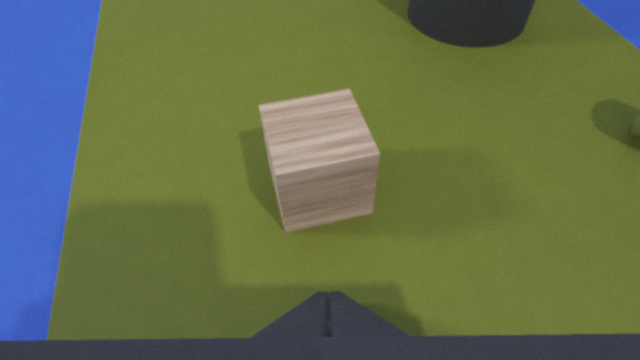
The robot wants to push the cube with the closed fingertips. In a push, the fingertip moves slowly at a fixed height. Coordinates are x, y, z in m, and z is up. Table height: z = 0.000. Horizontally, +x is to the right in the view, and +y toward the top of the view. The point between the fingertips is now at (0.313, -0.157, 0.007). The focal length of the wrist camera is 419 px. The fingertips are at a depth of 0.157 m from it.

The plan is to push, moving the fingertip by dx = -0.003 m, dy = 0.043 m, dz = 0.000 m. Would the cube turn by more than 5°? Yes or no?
No
